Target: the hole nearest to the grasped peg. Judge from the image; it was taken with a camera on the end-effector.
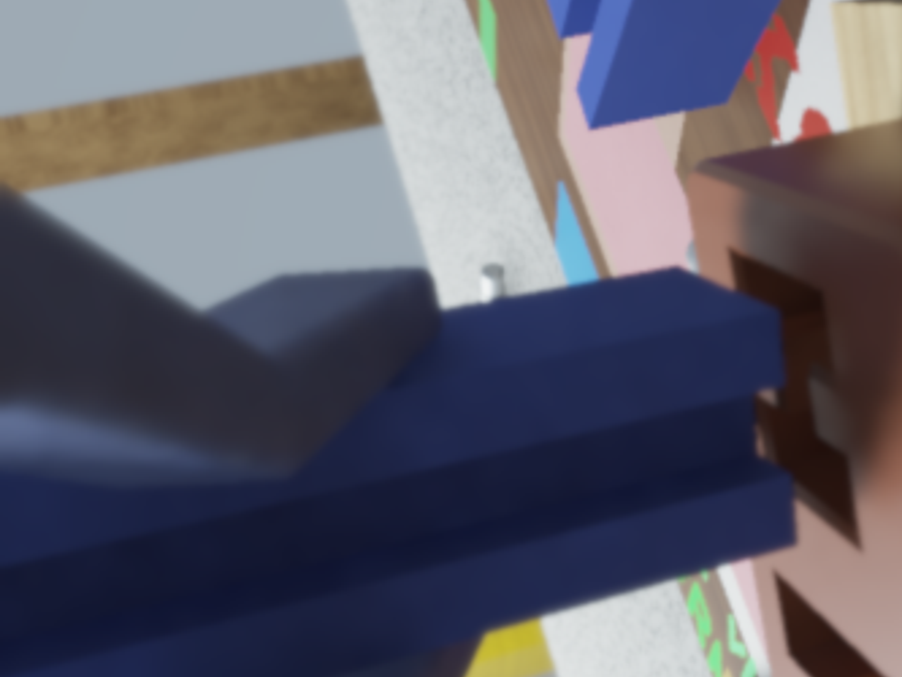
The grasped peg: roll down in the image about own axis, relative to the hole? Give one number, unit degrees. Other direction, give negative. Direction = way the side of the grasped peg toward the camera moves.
2

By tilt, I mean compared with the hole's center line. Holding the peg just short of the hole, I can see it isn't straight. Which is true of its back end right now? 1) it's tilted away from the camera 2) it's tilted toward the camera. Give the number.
2

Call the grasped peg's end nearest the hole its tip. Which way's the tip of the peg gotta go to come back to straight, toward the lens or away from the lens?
Toward

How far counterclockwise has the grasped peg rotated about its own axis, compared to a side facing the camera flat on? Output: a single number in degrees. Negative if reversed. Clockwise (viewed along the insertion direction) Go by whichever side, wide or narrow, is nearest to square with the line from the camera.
-20

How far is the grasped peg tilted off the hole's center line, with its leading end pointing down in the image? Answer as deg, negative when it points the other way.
2

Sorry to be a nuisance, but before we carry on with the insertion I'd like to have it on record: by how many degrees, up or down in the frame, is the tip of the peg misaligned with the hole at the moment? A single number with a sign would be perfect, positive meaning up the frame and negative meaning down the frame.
-2°

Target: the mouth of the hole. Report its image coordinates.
(791, 391)

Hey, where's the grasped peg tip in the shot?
(738, 398)

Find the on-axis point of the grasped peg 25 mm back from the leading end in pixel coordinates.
(453, 464)

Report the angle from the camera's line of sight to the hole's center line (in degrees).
72

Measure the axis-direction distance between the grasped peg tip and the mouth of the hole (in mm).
4

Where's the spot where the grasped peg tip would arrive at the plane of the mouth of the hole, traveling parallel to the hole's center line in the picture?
(782, 386)

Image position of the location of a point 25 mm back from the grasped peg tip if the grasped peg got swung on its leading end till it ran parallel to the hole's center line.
(451, 477)
